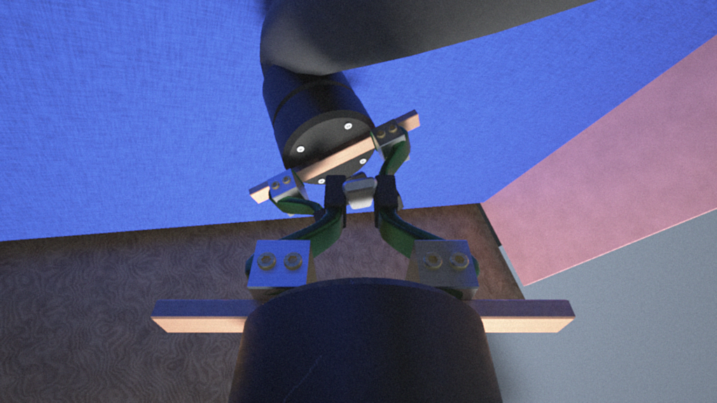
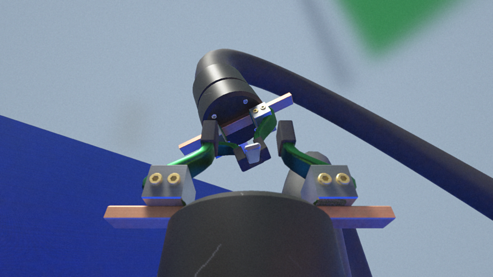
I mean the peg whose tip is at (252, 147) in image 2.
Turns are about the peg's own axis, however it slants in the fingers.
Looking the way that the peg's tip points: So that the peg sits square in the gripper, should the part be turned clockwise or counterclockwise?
clockwise
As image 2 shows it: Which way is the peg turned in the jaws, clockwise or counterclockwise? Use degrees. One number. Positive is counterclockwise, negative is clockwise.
-11
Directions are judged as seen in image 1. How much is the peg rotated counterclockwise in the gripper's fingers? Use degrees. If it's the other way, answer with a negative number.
11
